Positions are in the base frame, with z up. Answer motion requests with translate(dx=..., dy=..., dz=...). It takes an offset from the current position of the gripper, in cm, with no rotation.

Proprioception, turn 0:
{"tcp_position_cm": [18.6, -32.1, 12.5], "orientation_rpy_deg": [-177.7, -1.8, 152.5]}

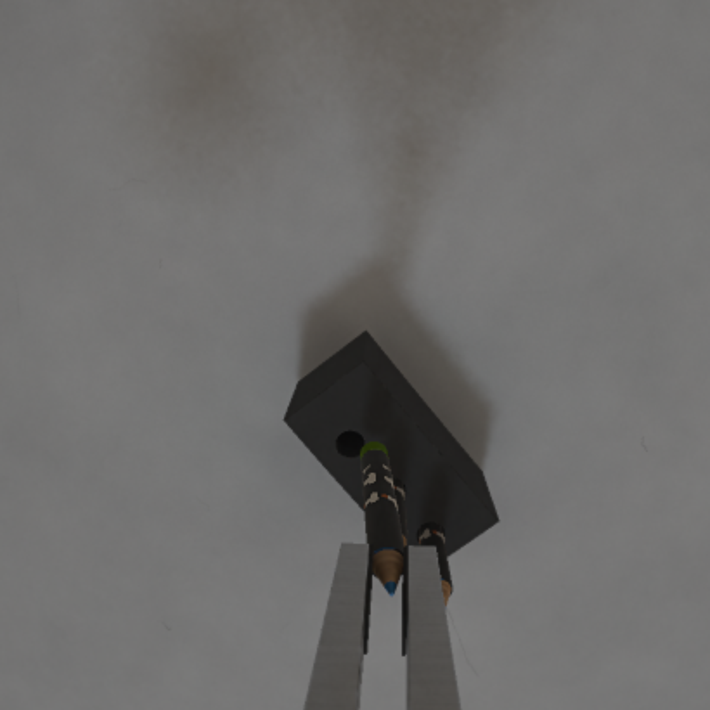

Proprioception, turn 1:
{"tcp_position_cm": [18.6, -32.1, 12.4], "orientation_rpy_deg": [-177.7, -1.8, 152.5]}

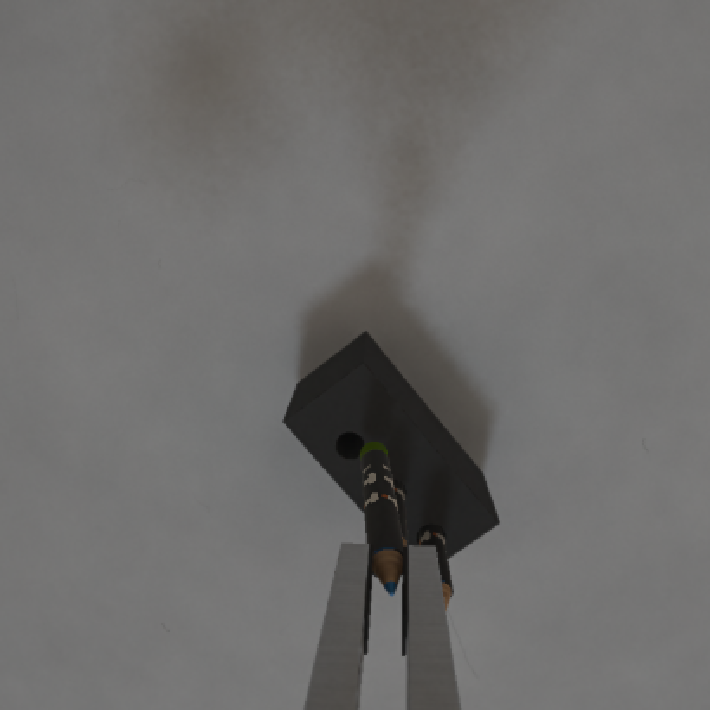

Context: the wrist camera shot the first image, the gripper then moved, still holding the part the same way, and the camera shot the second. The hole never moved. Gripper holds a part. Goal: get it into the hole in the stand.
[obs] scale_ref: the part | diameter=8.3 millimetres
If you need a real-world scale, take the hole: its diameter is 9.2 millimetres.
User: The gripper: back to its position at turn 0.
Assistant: translate(dx=0.0, dy=0.0, dz=0.1)
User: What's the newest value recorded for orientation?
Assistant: [-177.7, -1.8, 152.5]
